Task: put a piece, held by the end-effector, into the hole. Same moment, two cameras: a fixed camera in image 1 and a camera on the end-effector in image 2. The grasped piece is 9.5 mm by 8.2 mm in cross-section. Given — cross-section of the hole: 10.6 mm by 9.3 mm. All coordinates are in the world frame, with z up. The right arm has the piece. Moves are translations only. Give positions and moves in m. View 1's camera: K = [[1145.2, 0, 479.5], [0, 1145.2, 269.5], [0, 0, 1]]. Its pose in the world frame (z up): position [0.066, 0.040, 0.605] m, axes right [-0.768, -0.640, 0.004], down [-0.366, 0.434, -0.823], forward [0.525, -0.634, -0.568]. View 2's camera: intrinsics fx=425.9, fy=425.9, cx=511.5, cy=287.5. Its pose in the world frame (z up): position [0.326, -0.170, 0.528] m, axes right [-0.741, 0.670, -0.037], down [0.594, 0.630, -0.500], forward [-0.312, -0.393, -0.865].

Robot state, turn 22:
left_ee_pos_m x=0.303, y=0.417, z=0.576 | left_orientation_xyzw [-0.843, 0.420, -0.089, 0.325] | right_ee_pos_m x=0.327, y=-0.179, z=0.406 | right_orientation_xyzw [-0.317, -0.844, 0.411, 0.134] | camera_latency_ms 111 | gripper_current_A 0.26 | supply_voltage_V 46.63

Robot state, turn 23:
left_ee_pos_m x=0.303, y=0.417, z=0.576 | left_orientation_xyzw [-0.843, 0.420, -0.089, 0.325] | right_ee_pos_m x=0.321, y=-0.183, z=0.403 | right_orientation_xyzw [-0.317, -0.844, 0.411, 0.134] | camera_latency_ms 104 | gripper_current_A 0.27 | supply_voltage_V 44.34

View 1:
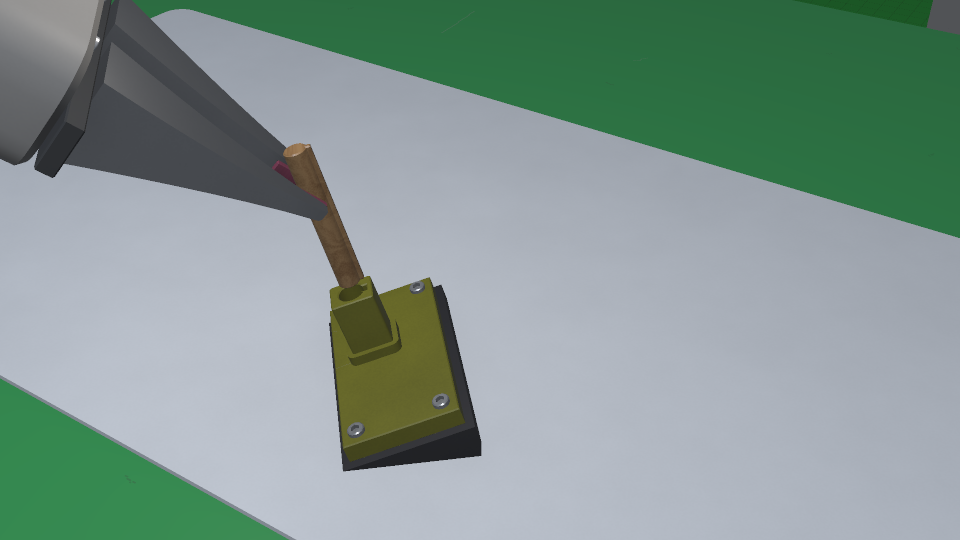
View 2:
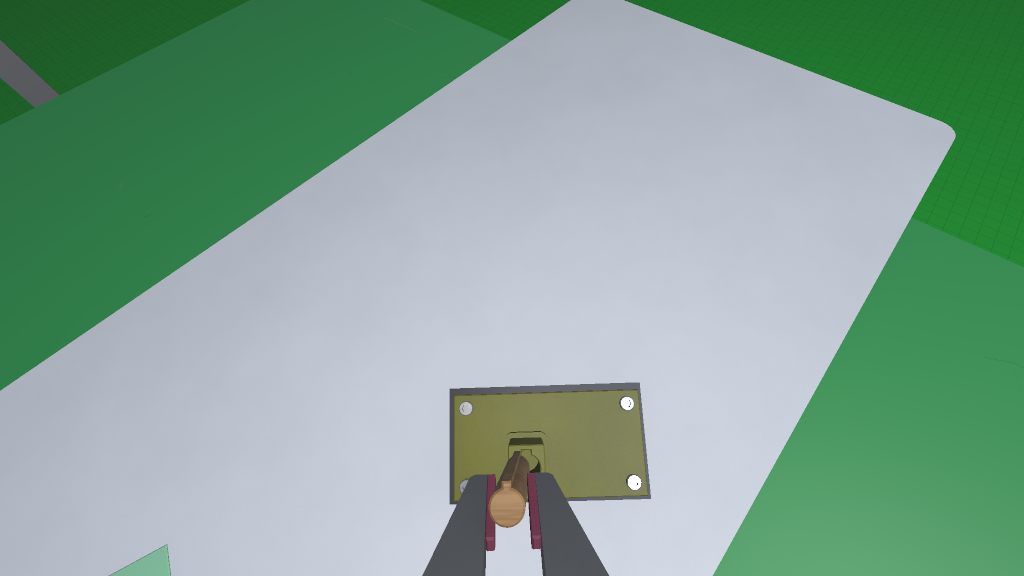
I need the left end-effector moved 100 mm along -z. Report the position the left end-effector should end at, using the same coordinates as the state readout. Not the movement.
x=0.303, y=0.417, z=0.476

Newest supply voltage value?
44.34 V

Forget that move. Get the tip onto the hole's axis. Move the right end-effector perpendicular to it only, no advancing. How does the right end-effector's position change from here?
x=-0.002, y=0.003, z=0.000
